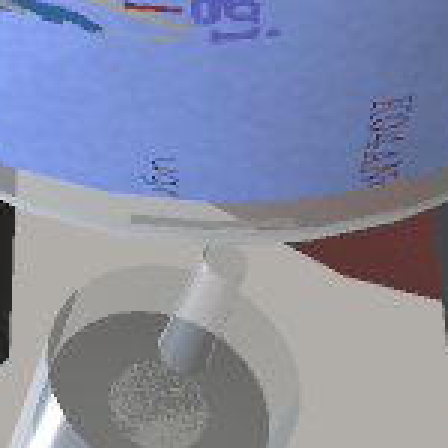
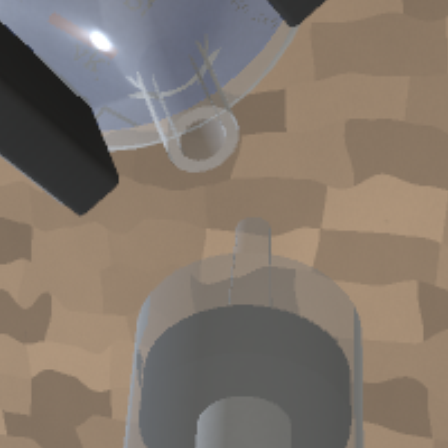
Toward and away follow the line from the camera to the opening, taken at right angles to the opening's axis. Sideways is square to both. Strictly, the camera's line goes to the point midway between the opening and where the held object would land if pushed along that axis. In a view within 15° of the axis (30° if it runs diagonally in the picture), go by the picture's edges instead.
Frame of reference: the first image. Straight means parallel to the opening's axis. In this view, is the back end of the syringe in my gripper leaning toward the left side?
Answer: Yes
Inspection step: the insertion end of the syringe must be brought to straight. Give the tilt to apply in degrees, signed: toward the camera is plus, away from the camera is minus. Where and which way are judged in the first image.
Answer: 11°
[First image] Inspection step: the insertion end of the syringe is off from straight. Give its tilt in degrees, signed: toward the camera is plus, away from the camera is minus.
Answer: -11°
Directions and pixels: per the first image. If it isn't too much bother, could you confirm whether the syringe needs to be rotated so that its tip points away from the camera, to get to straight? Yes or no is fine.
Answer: No
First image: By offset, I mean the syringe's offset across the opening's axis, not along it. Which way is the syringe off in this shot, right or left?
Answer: It's off to the right.
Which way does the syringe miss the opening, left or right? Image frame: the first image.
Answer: right
